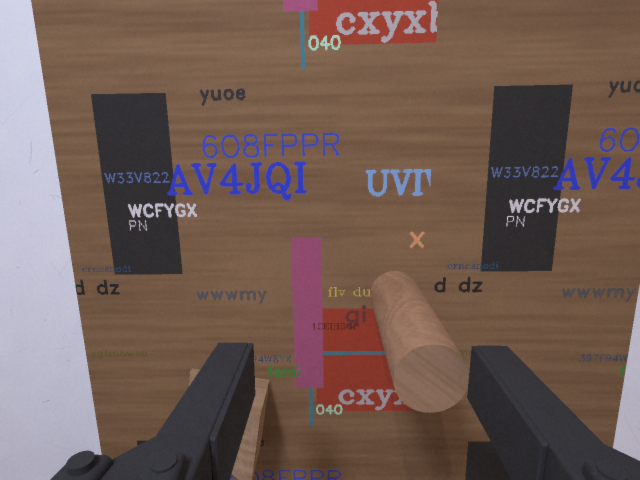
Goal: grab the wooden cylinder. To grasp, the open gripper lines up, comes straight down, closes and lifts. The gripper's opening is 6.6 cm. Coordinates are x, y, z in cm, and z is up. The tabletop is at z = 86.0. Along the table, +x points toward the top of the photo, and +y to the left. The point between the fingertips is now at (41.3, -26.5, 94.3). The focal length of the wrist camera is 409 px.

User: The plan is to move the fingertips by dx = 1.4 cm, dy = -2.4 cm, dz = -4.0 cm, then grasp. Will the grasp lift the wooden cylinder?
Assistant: No.

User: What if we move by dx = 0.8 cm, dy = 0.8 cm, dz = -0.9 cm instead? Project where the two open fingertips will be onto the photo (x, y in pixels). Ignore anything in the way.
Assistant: (235, 332) and (437, 334)

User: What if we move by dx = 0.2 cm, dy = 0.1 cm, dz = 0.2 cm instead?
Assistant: (251, 365) and (469, 368)

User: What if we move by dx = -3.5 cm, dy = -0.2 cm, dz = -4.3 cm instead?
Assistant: (280, 391) and (434, 393)

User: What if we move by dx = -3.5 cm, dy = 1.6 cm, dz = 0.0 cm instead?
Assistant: (210, 464) and (411, 468)
